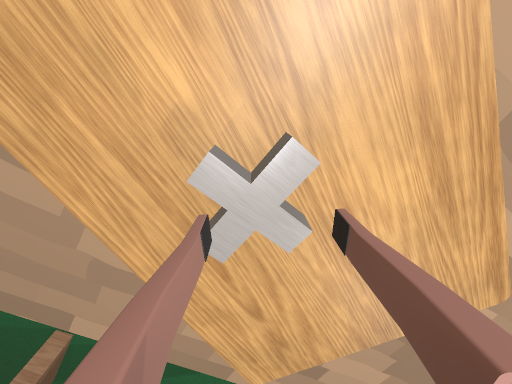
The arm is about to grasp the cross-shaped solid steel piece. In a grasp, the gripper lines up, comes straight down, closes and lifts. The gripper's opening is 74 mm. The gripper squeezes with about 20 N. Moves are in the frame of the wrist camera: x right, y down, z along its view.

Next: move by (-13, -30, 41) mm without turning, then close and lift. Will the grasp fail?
Yes.

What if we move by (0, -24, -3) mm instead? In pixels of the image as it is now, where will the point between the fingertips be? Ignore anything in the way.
(272, 185)

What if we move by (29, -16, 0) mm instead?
(320, 199)

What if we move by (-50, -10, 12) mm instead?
(194, 207)
